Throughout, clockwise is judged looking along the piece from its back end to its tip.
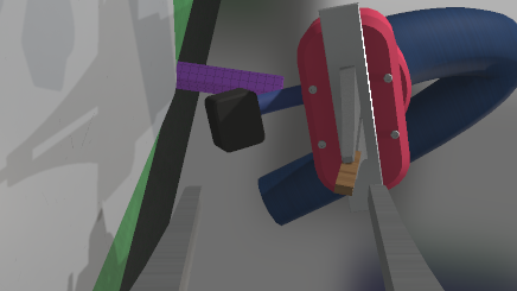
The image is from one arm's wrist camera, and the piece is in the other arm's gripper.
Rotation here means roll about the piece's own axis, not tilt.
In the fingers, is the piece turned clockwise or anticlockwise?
Anticlockwise
